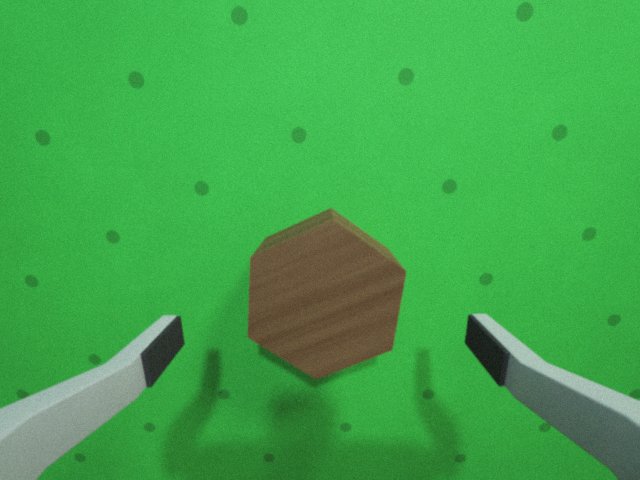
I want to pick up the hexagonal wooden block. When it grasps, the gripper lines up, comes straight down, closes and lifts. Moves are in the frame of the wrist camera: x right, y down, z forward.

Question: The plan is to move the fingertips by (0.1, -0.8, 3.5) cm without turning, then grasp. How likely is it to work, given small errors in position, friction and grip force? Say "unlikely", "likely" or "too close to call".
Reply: likely

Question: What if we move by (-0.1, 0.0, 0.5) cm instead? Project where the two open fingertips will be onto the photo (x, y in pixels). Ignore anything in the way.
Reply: (186, 325) and (456, 324)

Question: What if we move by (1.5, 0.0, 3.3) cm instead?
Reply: (248, 308) and (462, 307)
